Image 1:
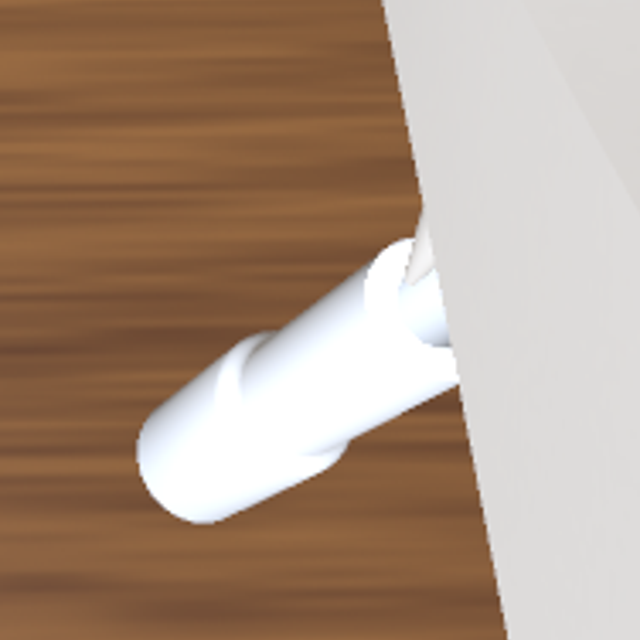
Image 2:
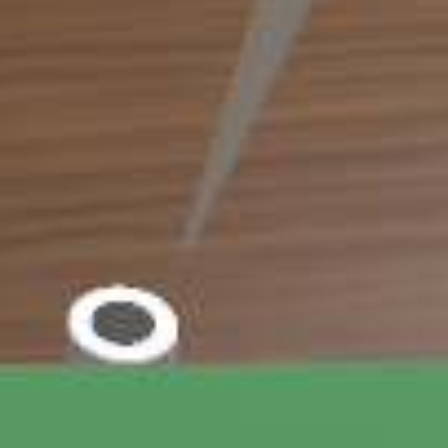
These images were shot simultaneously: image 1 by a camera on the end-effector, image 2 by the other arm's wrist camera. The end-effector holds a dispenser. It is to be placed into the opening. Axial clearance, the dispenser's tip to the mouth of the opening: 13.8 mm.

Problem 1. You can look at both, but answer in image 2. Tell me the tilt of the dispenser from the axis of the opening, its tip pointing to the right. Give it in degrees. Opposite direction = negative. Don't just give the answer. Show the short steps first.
Tip at (186, 246)
30 mm back along its center line: (255, 72)
If it were straight, that would be at (209, 73)
The difference has a component of 45.9 px to the right
At about 7.98 px/mm, that's 45.9 / 7.98 = 5.8 mm
Its tail end leans asin(5.8 / 30) = 11° that way, so its tip points to the left
=> -11

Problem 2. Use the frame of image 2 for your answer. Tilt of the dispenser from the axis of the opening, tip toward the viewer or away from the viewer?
toward

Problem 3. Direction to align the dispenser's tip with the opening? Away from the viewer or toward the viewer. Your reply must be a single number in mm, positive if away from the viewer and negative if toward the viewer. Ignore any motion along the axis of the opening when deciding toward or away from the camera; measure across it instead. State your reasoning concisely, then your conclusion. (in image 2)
Image 2: tip at (186, 246), opening at (122, 322)
Image 1: tip at (411, 277), opening at (436, 306)
Let g be the gap along the axis, d the offset away from image 2's camera, and s the offset to the right in image 2
s ≈ 7.3 mm
In image 2 it looks 11.3 mm out along the axis: 0.72 g + 0.7 d - 0.01 s = 11.3
In image 1 it looks -0.4 mm out along the axis: 0.41 g - 0.63 d - 0.66 s = -0.4
Solving: g = 13.9 mm, d = 2.0 mm
=> -2.0

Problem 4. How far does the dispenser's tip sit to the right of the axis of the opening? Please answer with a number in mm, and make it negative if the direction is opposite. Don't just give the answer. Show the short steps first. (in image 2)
Tip at (186, 246), opening at (122, 322)
Gap along the axis ≈ 13.8 mm
Pushed straight in, it lands at (176, 319)
Its miss has a component of 52.7 px to the right
Scale that way ≈ 7.23 px/mm
Offset = 52.7 / 7.23 = 7.3 mm
=> 7.3
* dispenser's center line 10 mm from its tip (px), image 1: (424, 255)
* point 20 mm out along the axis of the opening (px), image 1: (506, 262)
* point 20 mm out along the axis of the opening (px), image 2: (134, 216)
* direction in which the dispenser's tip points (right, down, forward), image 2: [-0.17, 0.73, 0.67]
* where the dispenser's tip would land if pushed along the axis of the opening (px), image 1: (368, 307)

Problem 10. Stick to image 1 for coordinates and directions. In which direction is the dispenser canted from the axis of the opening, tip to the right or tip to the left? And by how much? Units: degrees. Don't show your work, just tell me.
12° right

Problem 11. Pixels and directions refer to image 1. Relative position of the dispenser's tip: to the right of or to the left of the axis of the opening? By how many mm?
7.6 mm left
